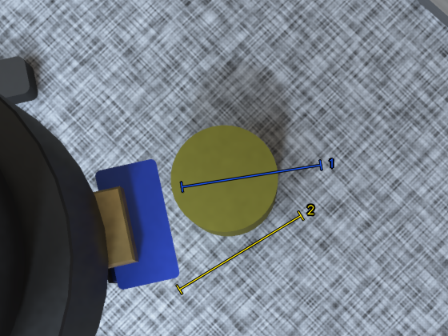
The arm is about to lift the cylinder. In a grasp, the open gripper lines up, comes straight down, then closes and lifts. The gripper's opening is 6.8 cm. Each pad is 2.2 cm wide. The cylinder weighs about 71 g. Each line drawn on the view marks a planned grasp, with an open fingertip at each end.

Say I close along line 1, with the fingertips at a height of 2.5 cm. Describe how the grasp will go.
A finger hits the cylinder on the way in.
